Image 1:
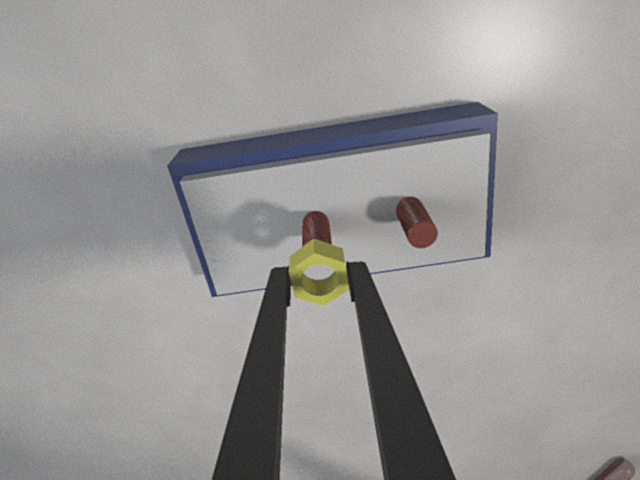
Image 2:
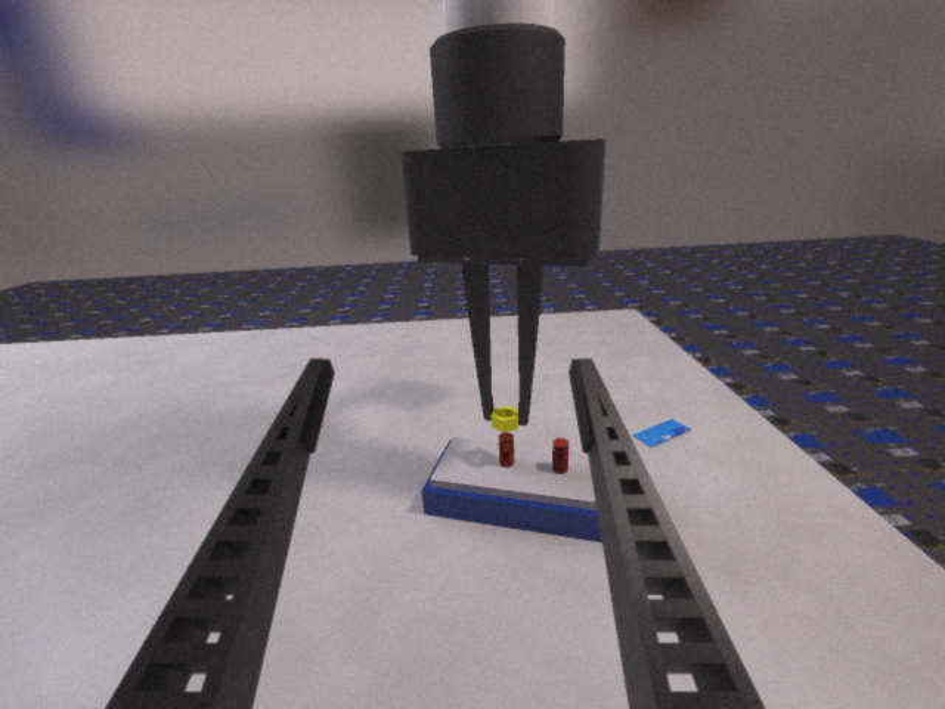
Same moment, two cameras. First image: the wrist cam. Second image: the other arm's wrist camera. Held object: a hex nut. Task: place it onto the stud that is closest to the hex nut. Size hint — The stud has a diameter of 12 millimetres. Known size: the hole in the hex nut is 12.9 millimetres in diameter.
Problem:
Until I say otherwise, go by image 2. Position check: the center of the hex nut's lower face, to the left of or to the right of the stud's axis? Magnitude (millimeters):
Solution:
0 mm
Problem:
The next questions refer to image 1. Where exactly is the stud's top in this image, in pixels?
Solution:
(317, 251)
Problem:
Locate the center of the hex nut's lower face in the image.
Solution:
(318, 264)
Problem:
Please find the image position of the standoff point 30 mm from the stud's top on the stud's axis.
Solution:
(320, 299)
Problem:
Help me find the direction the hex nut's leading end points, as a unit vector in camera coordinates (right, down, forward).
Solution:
[-0.03, -0.48, 0.87]
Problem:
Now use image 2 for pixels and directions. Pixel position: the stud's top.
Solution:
(506, 436)
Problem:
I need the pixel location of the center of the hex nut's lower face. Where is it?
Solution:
(506, 425)
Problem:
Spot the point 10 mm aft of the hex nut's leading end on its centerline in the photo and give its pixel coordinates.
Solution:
(505, 413)
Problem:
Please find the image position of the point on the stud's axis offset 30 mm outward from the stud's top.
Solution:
(505, 400)
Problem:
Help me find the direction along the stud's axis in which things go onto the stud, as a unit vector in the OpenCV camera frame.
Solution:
[0.05, 0.92, 0.39]
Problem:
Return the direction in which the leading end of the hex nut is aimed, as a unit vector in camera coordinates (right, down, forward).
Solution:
[0.05, 0.92, 0.39]
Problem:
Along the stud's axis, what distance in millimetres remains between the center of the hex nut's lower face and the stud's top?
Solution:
10 mm
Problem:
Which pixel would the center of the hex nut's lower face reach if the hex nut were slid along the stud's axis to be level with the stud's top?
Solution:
(506, 436)
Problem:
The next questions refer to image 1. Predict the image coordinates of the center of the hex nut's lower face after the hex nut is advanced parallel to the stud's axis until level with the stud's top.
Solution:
(317, 251)
